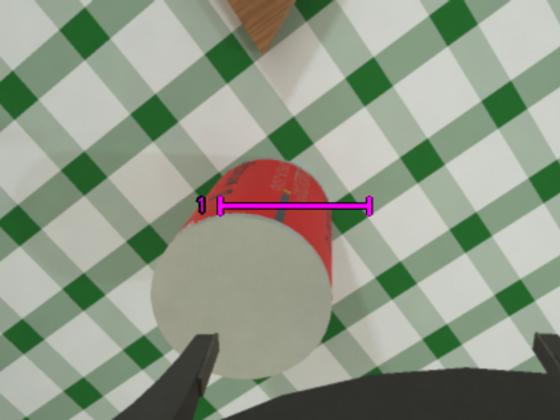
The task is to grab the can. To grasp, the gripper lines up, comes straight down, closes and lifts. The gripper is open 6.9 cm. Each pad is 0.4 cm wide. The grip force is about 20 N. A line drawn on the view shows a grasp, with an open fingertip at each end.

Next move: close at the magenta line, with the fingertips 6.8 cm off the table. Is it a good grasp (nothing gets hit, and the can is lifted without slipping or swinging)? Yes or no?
No
